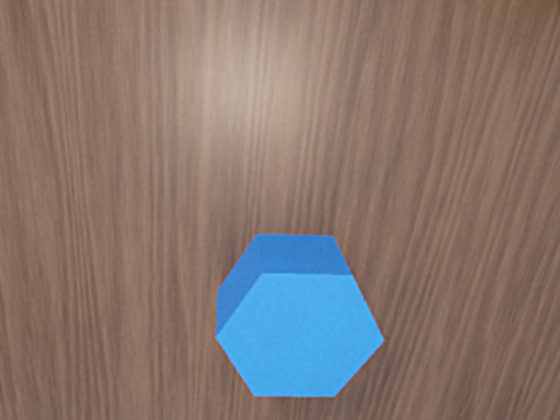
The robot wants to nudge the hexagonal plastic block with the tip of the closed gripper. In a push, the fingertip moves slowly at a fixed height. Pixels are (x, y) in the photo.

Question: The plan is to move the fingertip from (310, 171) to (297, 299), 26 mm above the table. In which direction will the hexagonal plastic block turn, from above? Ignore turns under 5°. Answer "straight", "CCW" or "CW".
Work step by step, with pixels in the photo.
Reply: In the photo, it goes mostly down.
The center of mass is at (294, 314). Projected to the push's height, it's at (295, 318).
The push's line passes through the center of mass.
Pushing down, through the center of mass, slides it with almost no turn.
Answer: straight
